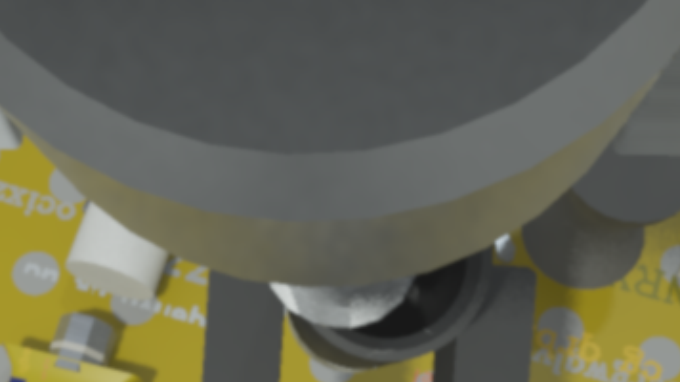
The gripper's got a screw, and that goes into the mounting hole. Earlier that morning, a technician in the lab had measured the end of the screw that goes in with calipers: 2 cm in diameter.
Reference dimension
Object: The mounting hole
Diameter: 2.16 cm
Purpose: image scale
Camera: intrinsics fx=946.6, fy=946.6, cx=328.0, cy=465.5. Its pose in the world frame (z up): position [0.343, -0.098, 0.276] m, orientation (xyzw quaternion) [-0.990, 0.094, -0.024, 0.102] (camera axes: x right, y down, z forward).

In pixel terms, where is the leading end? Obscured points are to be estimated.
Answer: [342, 253]
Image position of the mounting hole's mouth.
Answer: [390, 257]
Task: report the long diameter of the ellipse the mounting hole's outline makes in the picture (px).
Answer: 163 px
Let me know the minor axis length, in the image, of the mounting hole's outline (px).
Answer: 158 px
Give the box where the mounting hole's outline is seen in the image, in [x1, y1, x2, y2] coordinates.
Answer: [310, 175, 469, 337]
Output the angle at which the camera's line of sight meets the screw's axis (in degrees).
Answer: 13.8°
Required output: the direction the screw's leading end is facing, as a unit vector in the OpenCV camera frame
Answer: [0.03, 0.02, 1.00]
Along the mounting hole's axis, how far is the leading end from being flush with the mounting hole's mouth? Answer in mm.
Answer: Can't tell exactly from nearly end-on: probably 0 to 10 mm. A side view would settle it.
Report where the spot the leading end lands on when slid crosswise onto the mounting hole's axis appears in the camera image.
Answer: [395, 250]
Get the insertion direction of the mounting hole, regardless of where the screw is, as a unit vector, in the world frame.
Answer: [0.04, 0.28, -0.96]
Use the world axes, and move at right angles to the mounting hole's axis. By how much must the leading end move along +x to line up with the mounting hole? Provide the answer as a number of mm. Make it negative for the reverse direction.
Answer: 6.8
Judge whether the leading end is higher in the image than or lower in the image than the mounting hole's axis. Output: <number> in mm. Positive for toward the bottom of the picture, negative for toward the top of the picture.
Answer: 0.4
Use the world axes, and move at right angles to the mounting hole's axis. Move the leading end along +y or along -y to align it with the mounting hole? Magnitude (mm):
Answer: -y, 0.8 mm
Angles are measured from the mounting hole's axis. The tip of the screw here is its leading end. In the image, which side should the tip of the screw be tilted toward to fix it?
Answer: Left
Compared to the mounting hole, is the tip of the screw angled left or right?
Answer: Right.
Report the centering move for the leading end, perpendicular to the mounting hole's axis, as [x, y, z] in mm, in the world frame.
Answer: [6.8, -0.8, 0.0]
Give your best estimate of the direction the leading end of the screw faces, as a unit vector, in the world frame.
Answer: [0.09, 0.17, -0.98]
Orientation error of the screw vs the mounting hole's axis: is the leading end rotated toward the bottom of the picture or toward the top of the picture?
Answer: Down
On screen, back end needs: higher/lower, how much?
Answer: Lower, 5.6°
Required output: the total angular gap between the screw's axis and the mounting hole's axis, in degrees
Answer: 7.0°
